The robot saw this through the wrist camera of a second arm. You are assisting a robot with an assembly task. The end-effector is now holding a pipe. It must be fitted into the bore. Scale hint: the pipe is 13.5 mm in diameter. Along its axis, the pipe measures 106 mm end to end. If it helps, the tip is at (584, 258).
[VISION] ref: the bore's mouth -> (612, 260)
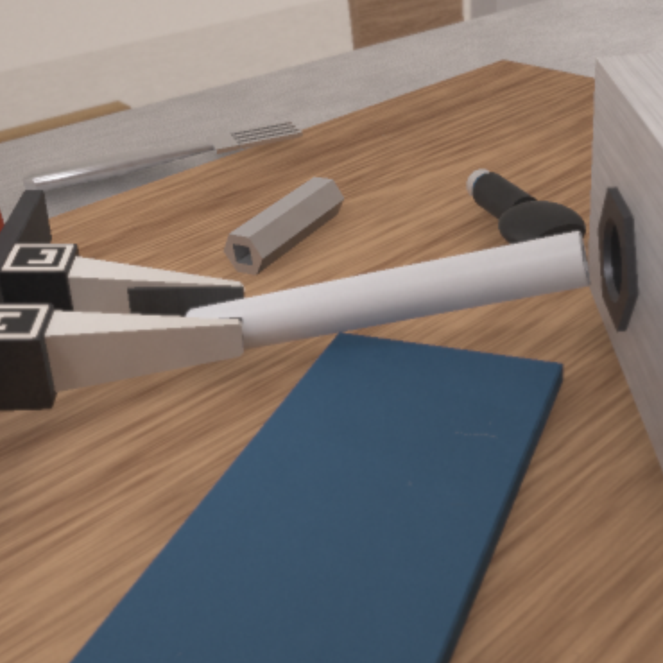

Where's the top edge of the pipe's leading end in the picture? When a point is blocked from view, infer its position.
(579, 230)
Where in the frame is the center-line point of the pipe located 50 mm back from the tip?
(390, 296)
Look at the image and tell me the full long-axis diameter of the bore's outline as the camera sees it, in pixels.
72 px
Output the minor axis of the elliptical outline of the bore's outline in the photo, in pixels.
15 px
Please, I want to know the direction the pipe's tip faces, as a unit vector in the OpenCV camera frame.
[0.95, -0.16, -0.25]
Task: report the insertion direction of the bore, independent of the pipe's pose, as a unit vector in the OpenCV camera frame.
[1.00, -0.08, 0.02]
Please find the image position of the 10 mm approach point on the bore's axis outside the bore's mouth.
(570, 263)
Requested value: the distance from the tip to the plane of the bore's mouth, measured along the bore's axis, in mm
6.2 mm
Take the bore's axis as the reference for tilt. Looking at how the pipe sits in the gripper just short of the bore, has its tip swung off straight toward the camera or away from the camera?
Its tip has swung 15° toward the camera.
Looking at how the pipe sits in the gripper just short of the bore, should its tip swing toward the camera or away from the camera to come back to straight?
Its tip should swing 15° away from the camera.
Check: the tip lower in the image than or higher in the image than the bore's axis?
Higher
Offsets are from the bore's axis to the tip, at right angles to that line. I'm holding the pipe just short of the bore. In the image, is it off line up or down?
up
